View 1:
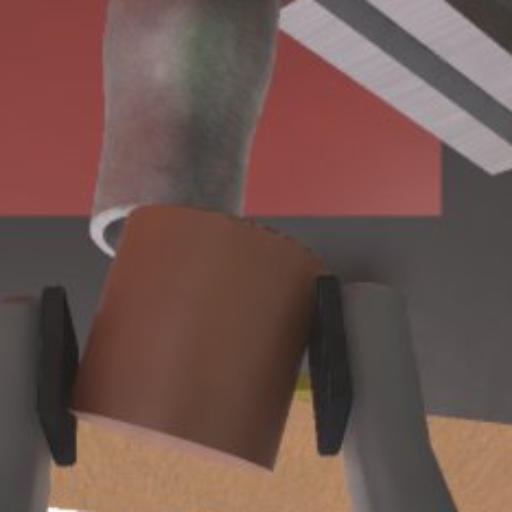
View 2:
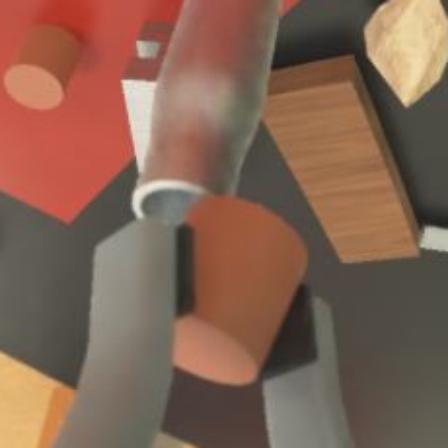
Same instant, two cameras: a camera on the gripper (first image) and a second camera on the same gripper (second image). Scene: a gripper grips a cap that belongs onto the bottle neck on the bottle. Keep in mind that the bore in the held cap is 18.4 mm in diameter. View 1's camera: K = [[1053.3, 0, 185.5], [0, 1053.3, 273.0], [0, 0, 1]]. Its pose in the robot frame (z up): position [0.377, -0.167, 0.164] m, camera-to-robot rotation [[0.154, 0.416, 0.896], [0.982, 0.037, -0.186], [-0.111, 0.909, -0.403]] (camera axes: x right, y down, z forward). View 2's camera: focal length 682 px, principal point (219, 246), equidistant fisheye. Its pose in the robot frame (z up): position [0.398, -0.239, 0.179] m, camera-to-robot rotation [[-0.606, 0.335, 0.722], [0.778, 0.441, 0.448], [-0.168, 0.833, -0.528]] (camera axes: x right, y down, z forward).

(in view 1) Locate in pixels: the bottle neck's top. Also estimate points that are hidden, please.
(163, 242)
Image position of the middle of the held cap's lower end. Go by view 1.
(226, 243)
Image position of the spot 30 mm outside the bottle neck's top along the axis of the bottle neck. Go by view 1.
(130, 493)
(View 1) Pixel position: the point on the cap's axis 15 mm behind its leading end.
(187, 376)
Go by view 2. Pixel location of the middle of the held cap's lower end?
(247, 239)
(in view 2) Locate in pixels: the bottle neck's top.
(180, 213)
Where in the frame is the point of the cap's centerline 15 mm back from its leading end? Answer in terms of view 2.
(210, 310)
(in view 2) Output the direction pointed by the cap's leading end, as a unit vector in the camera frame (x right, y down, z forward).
[0.41, -0.77, 0.50]
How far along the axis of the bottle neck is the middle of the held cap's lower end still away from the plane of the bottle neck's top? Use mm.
4 mm
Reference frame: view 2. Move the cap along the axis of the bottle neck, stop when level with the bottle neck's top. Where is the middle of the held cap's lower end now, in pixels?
(250, 218)
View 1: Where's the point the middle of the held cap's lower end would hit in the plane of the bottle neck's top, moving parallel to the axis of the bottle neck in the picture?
(230, 209)
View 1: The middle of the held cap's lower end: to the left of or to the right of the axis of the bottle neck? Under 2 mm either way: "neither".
Right
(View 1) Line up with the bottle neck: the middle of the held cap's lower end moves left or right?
Left
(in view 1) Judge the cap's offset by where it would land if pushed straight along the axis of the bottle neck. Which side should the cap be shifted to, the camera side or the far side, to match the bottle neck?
The far side, 11 mm.
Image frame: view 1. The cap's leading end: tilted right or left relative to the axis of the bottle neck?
Right
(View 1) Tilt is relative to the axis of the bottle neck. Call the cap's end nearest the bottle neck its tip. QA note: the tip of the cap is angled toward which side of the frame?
Right
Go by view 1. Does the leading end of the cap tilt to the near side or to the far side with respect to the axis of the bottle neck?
Near side
